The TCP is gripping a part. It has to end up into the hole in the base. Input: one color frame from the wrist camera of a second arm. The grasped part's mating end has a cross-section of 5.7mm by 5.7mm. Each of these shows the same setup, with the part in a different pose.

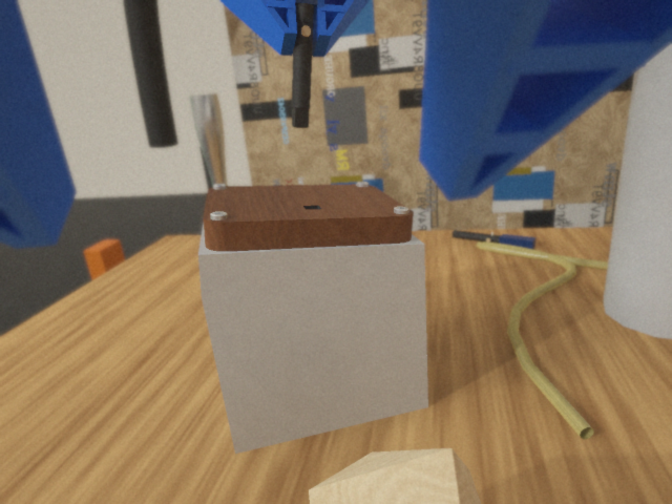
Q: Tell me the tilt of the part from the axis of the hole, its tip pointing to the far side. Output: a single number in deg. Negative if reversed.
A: -0.8

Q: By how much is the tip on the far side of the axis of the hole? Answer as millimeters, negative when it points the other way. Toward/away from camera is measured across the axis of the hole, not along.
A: 3.8

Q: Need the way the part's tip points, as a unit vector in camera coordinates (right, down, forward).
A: [-0.06, 0.95, 0.31]

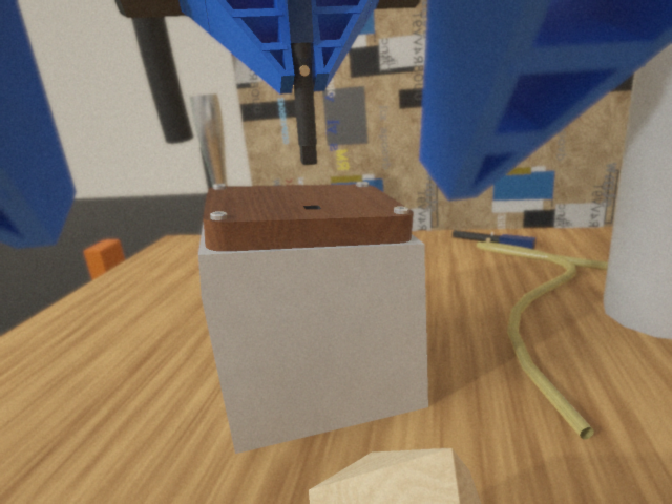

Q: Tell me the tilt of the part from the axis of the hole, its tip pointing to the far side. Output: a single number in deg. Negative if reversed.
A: 3.9

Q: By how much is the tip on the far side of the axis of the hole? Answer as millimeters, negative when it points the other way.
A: -1.8

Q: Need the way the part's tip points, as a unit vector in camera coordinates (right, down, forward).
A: [0.05, 0.92, 0.39]

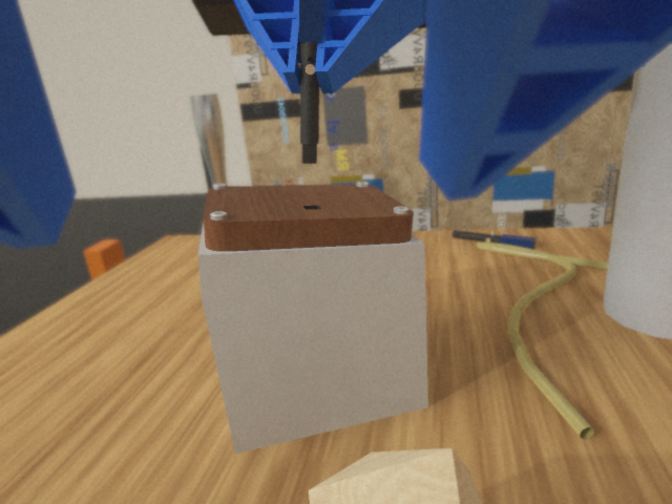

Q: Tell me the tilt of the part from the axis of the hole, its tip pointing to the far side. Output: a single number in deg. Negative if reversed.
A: 0.0

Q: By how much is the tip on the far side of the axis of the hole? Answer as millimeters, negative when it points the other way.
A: -0.6

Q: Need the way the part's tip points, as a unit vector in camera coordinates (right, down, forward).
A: [-0.03, 0.94, 0.33]

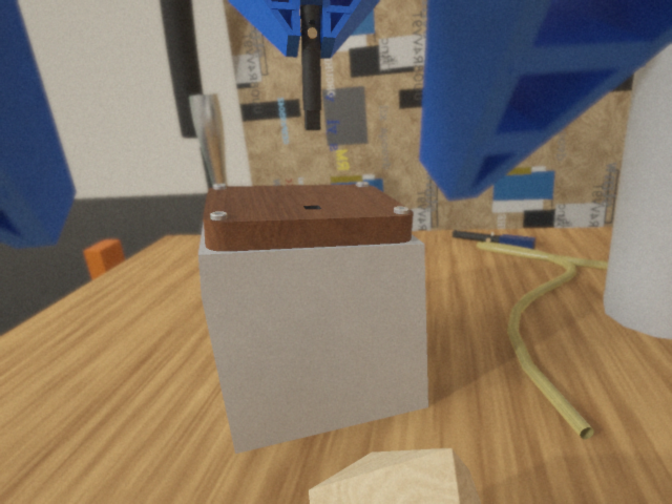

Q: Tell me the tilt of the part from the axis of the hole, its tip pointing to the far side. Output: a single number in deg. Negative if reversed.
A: 0.6

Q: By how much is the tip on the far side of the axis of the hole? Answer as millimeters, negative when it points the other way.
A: 2.3

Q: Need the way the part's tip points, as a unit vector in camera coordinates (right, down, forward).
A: [0.01, 0.94, 0.34]

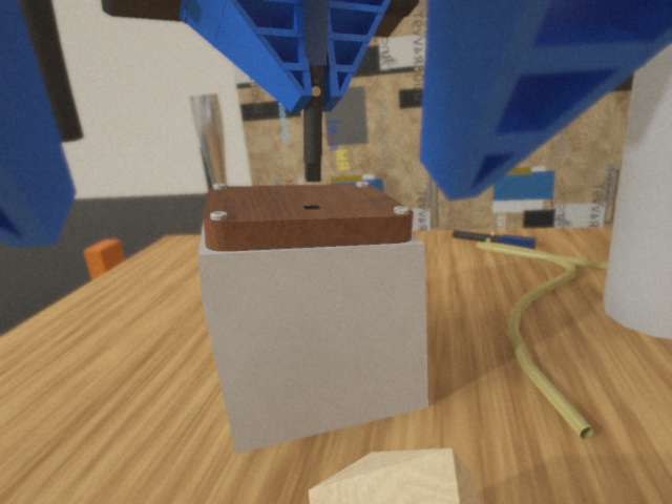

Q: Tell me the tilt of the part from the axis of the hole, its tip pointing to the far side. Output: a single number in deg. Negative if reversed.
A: 0.0

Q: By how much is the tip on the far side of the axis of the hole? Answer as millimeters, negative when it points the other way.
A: 0.1

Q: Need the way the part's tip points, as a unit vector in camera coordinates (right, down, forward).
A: [-0.02, 0.94, 0.33]
